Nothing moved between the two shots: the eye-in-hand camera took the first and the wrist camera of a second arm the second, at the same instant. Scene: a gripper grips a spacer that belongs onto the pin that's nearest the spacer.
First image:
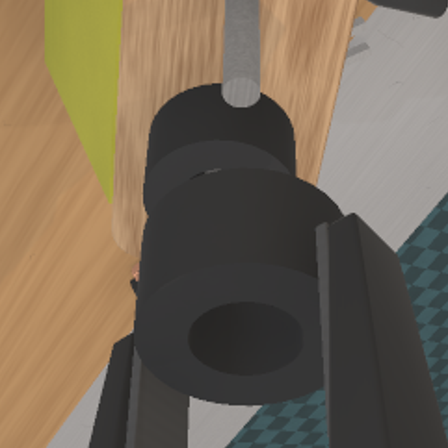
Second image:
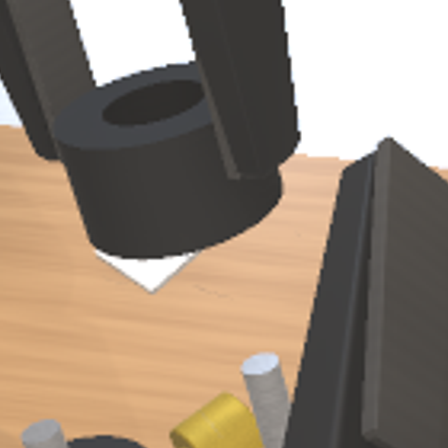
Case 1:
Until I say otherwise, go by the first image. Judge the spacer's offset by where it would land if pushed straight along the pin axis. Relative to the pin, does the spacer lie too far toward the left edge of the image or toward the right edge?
It lies too far toward the right edge.
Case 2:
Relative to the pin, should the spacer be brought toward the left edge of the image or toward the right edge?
It should be brought toward the left edge.
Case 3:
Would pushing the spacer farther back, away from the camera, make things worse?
Yes
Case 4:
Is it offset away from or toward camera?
Away
